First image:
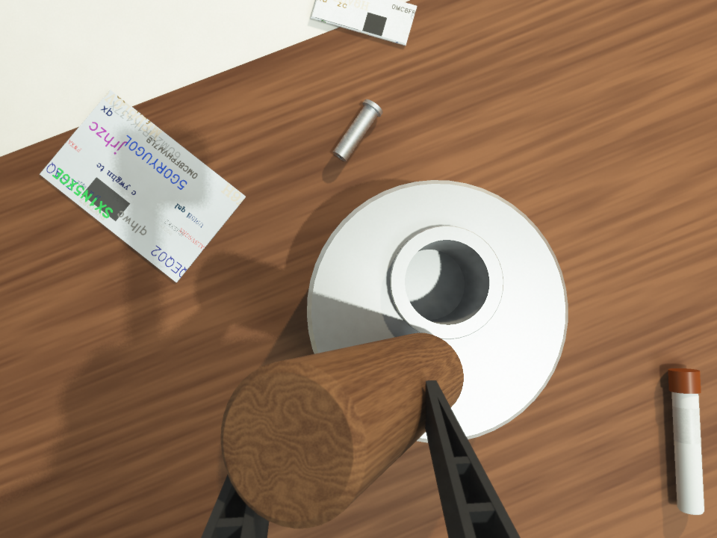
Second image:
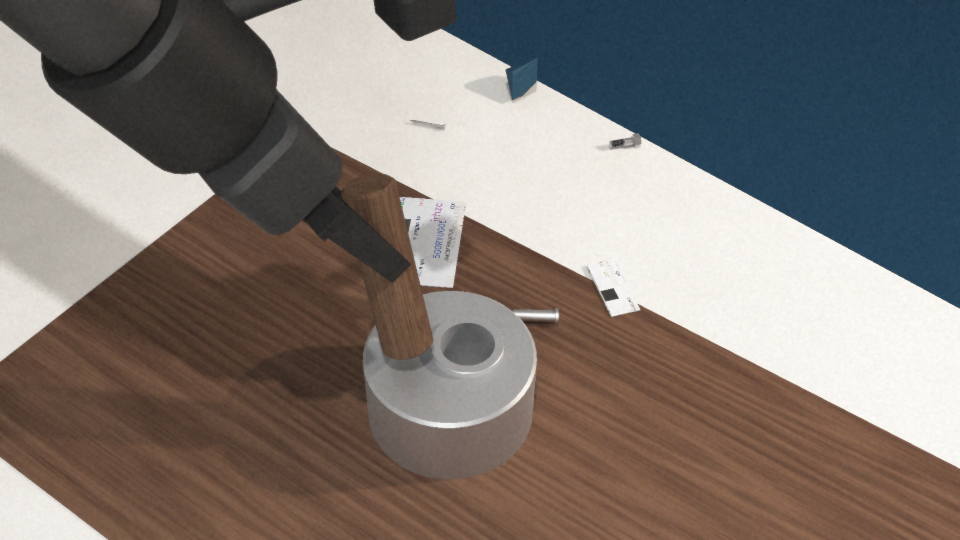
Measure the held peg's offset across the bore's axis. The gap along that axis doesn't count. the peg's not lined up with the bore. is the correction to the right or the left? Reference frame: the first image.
to the right

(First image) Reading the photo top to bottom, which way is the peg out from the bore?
Toward the bottom

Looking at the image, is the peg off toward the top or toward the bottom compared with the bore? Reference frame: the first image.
It's off toward the bottom of the image.

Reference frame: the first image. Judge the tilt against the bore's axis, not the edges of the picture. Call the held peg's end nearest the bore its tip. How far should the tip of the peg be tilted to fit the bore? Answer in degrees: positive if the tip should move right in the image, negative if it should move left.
-21.7°

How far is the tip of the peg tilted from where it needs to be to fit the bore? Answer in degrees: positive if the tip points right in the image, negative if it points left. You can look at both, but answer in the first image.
+21.7°
